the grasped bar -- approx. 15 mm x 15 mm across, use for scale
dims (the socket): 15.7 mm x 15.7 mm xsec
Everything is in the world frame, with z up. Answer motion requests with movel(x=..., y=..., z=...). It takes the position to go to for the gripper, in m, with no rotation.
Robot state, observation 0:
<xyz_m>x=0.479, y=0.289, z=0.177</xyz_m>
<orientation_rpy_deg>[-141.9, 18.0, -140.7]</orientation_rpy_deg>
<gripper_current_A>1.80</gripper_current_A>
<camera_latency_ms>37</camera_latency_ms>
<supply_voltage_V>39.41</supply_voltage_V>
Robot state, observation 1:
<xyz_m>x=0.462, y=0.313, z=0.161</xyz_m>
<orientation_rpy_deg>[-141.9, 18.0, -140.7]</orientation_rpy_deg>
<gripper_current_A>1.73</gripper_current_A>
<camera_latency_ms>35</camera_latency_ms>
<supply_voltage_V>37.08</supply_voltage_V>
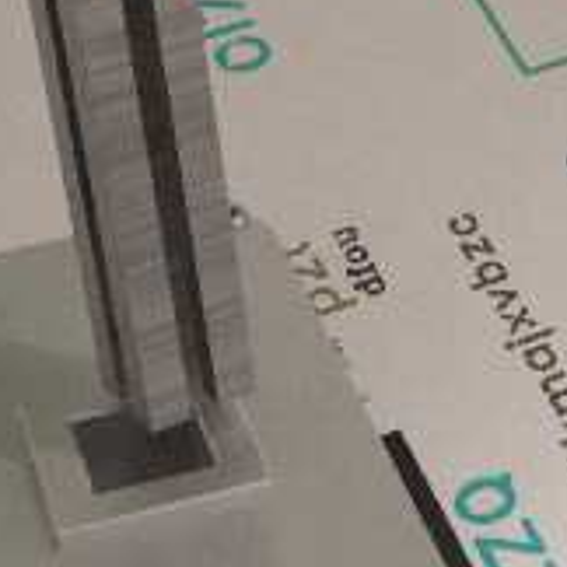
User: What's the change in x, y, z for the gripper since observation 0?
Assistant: x=-0.017, y=0.024, z=-0.016
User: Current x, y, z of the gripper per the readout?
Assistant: x=0.462, y=0.313, z=0.161
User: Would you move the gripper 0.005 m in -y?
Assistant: movel(x=0.462, y=0.308, z=0.161)
